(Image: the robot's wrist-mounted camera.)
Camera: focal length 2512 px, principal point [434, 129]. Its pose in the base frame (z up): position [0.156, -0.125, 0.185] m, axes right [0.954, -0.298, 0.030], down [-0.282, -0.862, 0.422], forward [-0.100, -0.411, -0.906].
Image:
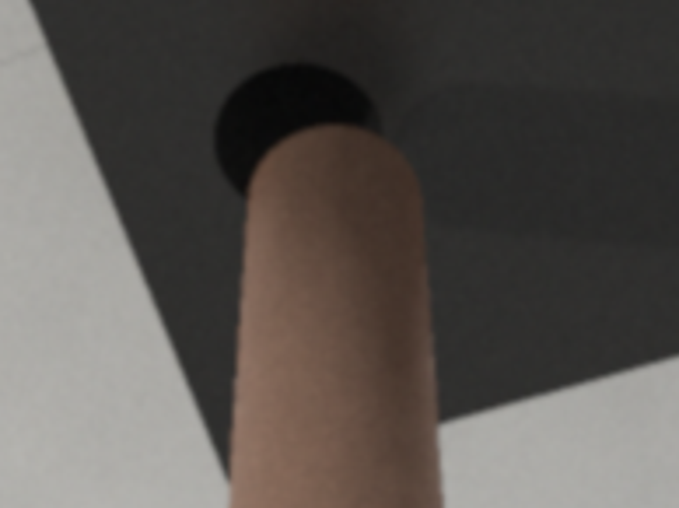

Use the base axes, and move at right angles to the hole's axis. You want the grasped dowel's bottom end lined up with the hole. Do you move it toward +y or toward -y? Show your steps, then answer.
Move to the right ≈ -2.6 mm, along [0.94, -0.34, 0.00]
Move further from the camera ≈ -0.1 mm, along [-0.34, -0.94, 0.00]
y: -2.6 × -0.34 + -0.1 × -0.94 = 1.0 mm
=> +y

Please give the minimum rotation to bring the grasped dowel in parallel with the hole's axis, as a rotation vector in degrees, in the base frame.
[1, -1, 0]

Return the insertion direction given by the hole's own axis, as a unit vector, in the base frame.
[0.00, 0.00, -1.00]

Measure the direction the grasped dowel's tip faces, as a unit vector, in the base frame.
[-0.01, -0.01, -1.00]

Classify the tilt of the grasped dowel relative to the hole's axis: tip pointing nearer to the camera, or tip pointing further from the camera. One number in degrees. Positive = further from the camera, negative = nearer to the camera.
+1

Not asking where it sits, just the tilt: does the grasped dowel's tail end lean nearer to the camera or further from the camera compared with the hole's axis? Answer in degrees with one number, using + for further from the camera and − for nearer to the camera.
-1

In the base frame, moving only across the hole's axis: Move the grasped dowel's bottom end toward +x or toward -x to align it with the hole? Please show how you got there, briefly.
Move to the right ≈ -2.6 mm, along [0.94, -0.34, 0.00]
Move further from the camera ≈ -0.1 mm, along [-0.34, -0.94, 0.00]
x: -2.6 × 0.94 + -0.1 × -0.34 = -2.4 mm
=> -x

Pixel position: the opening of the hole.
[298, 140]

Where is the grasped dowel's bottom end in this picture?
[335, 205]

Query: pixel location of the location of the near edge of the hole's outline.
[300, 62]

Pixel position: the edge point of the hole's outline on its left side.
[213, 138]

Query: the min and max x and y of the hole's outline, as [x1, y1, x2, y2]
[213, 62, 383, 216]

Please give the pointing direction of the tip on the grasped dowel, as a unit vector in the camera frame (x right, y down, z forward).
[-0.04, -0.41, 0.91]

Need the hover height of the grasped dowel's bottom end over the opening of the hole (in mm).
9.5

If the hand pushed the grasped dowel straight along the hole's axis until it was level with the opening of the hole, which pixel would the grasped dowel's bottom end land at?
[336, 142]
